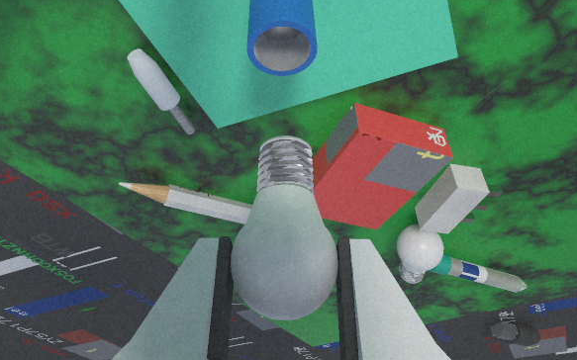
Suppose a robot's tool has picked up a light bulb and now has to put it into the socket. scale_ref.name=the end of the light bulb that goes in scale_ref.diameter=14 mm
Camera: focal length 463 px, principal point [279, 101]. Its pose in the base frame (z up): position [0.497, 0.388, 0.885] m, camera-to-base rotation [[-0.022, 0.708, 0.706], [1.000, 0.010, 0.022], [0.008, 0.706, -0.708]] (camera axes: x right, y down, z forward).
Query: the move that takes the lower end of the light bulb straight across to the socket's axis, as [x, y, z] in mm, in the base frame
[-15.7, -1.1, 0.0]
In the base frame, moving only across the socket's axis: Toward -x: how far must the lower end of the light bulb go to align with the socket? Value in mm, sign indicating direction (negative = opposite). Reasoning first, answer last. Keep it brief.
Move to the right ≈ -0.4 mm, along [-0.05, 1.00, 0.00]
Move away from the viewer ≈ -15.7 mm, along [1.00, 0.05, 0.00]
x: -0.4 × -0.05 + -15.7 × 1.0 = -15.7 mm
Final answer: 15.7
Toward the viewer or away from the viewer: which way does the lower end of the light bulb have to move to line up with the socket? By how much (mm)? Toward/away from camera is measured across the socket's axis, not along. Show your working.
Leading end at [285, 149], socket at [282, 49]
Gap along the axis ≈ 21.4 mm
Pushed straight in, it lands at [284, 92]
Its miss has a component of 42.3 px away from the viewer
Scale that way ≈ 2.7 px/mm
Offset = 42.3 / 2.7 = 15.7 mm
Final answer: toward, 15.7 mm
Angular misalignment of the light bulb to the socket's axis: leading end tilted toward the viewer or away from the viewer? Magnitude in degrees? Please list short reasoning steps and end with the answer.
If it were straight, the light bulb would be seen about 51° from end-on
It's seen about 57° from end-on
Its rear end leans 57 - 51 = 6° away from the viewer, so its leading end points toward the viewer
Final answer: toward, 6°
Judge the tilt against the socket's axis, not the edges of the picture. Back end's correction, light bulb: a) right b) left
a
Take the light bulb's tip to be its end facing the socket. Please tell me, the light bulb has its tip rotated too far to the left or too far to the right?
Too far to the right.
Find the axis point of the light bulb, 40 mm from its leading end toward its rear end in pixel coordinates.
[283, 314]
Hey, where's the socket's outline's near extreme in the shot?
[281, 26]
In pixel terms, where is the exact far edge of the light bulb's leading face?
[286, 163]
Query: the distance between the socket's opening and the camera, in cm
12.4 cm
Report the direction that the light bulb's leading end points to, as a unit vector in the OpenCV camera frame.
[0.02, -0.77, 0.63]
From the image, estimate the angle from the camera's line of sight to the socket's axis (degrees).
39°
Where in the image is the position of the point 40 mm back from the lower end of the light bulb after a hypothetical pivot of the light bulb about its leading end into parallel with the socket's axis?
[289, 308]
